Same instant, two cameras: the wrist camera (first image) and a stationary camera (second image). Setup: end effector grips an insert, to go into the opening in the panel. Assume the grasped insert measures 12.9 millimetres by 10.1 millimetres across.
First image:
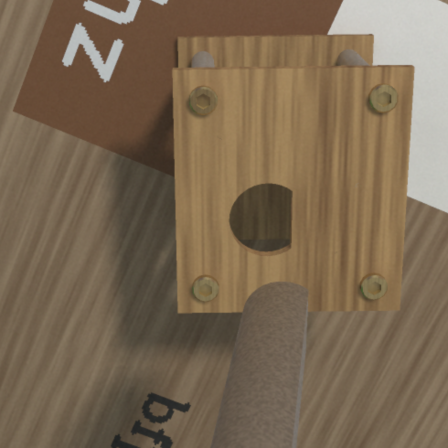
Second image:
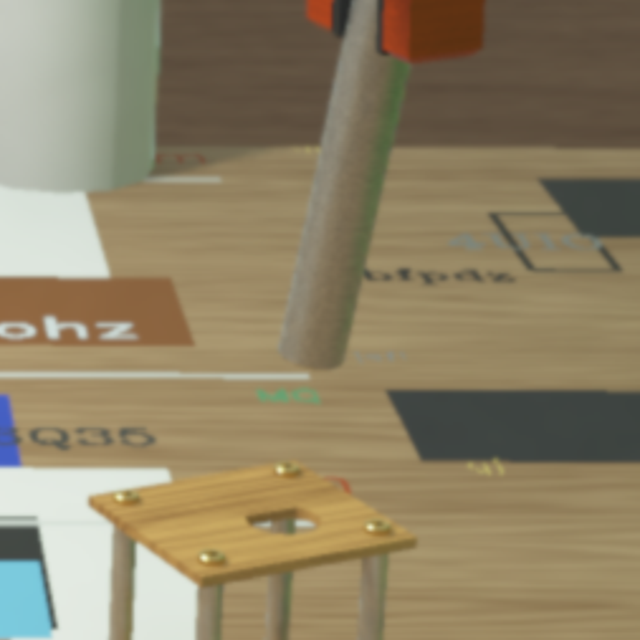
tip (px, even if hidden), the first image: [283, 316]
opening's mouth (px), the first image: [267, 220]
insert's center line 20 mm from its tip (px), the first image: [273, 387]
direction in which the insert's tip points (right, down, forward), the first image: [0.16, -0.37, 0.91]
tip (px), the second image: [310, 356]
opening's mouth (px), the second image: [283, 519]
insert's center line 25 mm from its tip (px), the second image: [336, 239]
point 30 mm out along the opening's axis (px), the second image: [291, 374]
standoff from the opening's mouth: 32.9 mm
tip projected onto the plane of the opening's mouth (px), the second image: [301, 515]
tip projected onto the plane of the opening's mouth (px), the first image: [269, 241]

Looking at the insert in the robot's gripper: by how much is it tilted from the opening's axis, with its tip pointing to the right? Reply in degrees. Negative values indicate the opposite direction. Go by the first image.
9.7

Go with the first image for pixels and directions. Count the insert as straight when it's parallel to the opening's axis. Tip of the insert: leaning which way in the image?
Right

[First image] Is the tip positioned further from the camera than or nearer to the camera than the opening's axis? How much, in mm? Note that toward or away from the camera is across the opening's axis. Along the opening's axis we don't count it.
4.3 mm further

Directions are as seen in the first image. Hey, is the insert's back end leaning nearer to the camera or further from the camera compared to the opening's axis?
further
